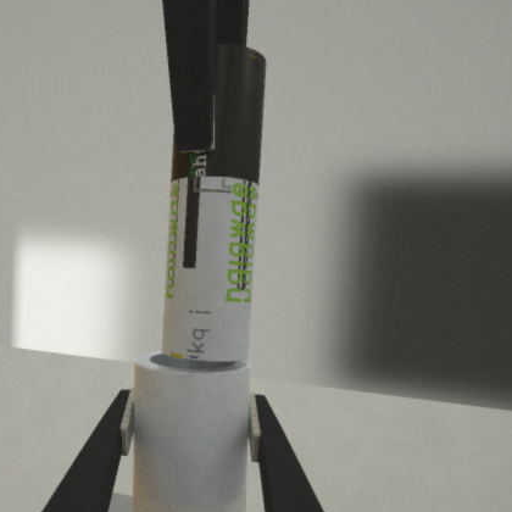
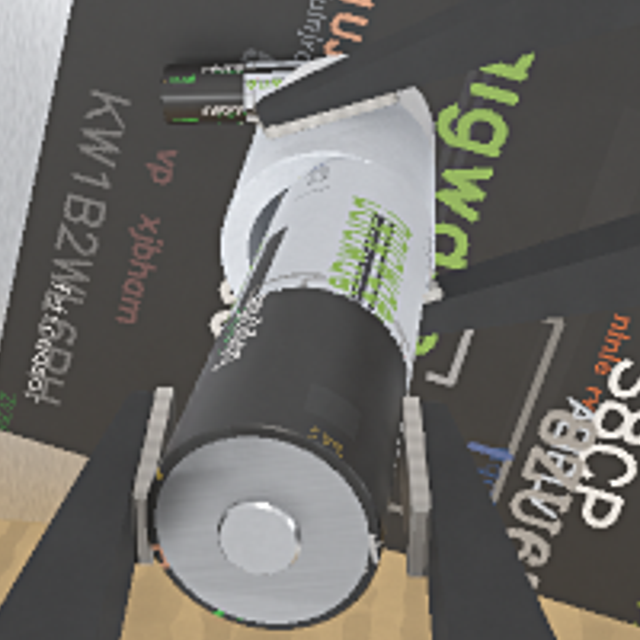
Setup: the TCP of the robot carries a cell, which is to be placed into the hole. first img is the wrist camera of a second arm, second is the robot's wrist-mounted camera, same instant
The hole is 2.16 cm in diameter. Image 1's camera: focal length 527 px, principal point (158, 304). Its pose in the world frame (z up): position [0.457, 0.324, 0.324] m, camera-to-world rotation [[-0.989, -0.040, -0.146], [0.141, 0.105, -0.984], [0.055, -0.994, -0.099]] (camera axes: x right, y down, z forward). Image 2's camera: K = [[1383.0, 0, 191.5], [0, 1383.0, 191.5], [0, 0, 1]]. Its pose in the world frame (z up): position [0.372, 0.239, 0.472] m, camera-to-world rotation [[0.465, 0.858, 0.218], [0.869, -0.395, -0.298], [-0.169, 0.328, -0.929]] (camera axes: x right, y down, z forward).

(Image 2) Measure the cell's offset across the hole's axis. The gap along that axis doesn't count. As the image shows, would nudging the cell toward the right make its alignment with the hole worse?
Yes
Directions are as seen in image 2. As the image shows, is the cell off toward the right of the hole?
Yes
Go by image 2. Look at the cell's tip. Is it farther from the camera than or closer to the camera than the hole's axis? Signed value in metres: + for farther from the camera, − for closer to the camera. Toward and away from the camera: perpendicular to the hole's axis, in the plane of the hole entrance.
-0.004
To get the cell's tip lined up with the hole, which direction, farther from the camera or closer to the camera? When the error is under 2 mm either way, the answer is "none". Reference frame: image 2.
farther
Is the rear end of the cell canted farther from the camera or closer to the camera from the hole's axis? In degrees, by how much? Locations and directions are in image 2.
closer, 1°
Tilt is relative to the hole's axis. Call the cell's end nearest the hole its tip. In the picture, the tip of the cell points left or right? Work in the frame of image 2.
right
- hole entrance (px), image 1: (192, 359)
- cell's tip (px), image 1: (204, 355)
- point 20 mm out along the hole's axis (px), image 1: (194, 280)
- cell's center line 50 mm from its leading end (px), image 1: (216, 147)
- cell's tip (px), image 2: (353, 233)
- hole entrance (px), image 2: (326, 253)
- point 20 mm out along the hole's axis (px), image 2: (315, 319)
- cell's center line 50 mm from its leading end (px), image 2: (296, 418)
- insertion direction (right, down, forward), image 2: [0.16, -0.36, 0.92]
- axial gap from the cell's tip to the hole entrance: 0.002 m
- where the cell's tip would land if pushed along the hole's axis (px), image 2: (354, 227)
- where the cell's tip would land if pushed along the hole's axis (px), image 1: (204, 363)
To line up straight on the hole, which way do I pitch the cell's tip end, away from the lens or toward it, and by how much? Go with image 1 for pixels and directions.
Away from the lens, 3°
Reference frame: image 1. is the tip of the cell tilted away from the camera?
no
